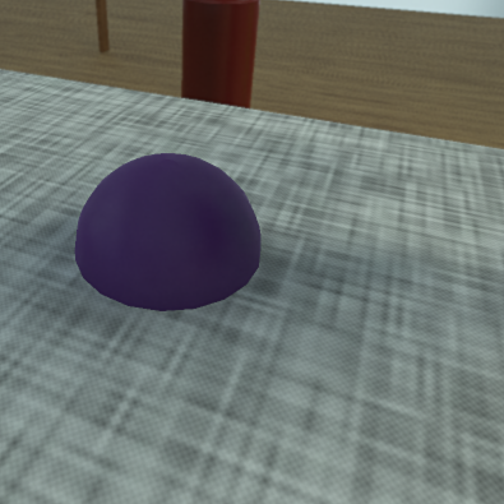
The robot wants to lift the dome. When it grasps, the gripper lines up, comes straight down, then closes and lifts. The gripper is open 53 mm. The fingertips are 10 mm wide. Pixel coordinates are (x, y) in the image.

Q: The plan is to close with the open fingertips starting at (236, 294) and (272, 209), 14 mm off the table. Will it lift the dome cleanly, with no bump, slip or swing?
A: No.
